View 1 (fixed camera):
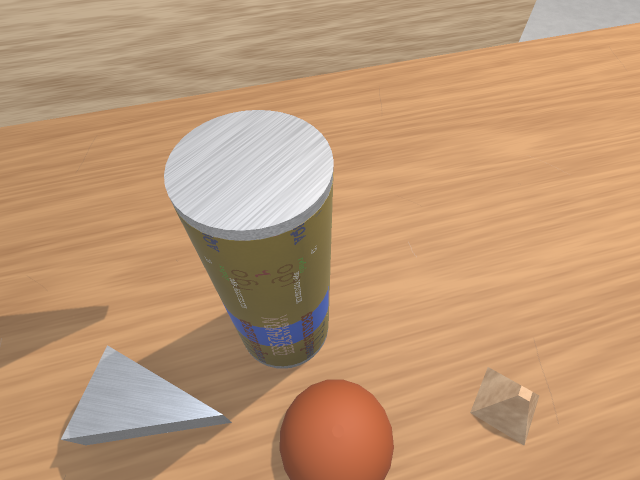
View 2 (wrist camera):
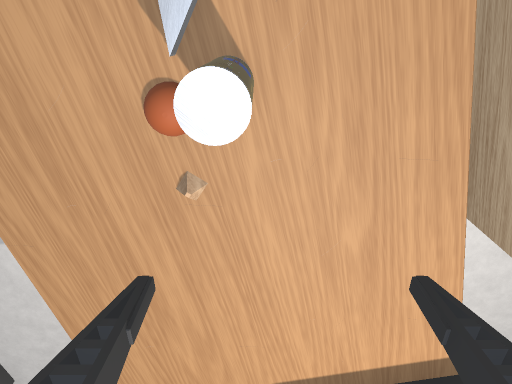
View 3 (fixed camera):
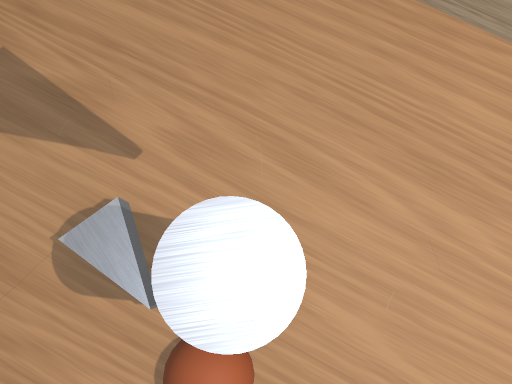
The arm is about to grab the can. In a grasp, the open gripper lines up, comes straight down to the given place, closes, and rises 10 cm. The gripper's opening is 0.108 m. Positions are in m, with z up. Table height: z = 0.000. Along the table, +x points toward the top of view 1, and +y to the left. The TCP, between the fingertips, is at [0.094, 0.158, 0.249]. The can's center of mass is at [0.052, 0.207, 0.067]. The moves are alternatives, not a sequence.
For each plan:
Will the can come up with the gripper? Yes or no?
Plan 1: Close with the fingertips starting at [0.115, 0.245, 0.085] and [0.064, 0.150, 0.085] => No
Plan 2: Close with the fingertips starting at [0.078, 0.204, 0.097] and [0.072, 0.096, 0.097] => No
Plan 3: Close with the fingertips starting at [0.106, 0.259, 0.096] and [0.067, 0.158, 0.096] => No
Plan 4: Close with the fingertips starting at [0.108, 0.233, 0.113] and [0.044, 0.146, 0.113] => No
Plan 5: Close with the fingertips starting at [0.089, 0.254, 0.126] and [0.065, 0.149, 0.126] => No
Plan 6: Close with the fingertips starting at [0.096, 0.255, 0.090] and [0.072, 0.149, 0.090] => No
